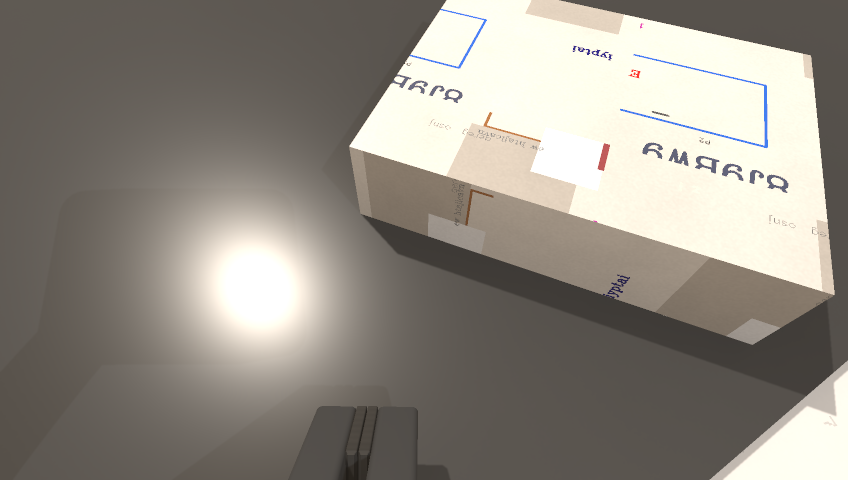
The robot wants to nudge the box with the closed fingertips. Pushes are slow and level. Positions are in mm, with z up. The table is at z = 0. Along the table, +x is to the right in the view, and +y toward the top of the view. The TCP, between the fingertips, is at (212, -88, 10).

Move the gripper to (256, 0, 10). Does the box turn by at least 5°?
Yes.

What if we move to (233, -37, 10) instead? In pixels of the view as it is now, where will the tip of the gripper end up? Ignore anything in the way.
(461, 230)

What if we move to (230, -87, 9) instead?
(455, 436)

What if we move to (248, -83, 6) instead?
(539, 421)

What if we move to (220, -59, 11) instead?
(409, 309)

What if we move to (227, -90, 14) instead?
(440, 449)
